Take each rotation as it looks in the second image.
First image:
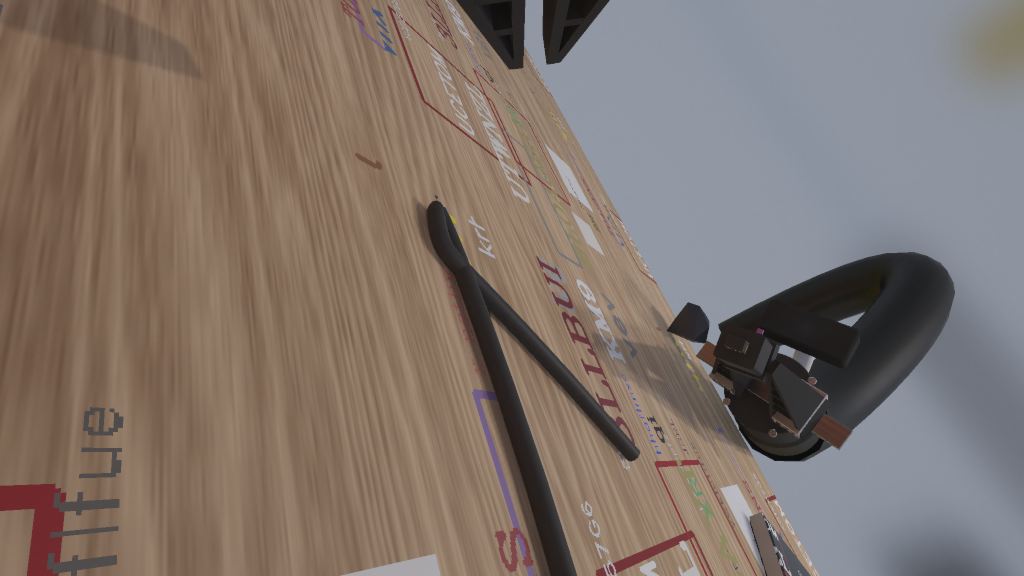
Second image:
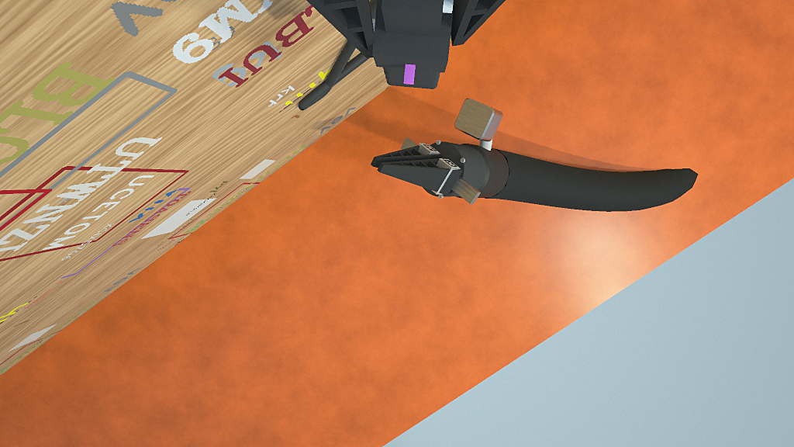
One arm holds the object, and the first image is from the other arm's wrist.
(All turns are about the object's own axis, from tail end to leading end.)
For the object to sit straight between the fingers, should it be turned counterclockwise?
yes
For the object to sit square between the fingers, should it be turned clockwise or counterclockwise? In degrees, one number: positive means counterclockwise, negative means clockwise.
13
